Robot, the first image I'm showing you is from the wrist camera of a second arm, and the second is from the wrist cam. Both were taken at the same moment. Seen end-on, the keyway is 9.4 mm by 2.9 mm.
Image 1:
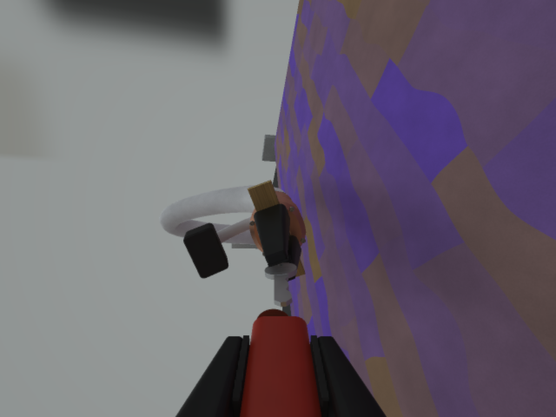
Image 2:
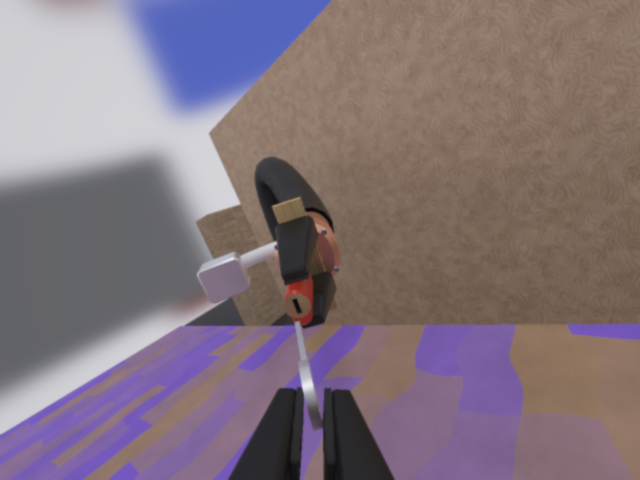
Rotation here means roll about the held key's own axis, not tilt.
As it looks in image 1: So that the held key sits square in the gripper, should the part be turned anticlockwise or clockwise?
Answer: Anticlockwise
